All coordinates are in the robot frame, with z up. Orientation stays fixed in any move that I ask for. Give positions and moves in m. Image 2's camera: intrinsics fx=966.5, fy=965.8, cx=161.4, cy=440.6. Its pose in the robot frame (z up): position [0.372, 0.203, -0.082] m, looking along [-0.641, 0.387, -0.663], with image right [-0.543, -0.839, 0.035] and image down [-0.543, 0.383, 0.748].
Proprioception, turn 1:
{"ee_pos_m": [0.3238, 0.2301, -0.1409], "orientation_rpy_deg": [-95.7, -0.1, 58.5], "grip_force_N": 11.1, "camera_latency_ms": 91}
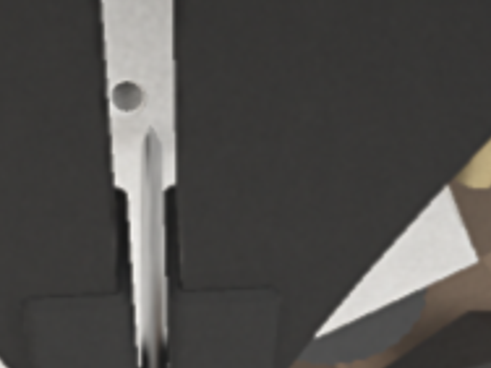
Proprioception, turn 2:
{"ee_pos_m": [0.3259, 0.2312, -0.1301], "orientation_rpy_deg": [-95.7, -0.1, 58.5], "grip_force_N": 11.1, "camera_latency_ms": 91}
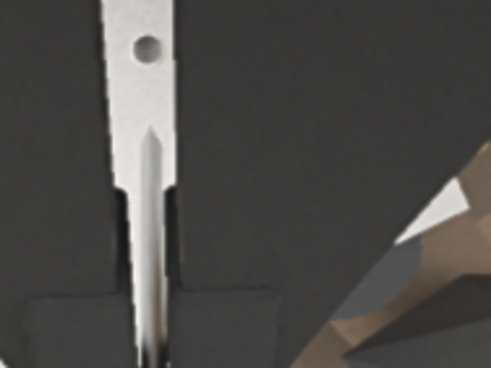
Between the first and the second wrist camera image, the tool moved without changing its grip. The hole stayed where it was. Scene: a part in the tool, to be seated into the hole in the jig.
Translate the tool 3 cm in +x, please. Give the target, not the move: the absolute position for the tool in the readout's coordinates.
[0.3559, 0.2312, -0.1301]
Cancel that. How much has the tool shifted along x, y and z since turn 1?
[0.0021, 0.0011, 0.0108]
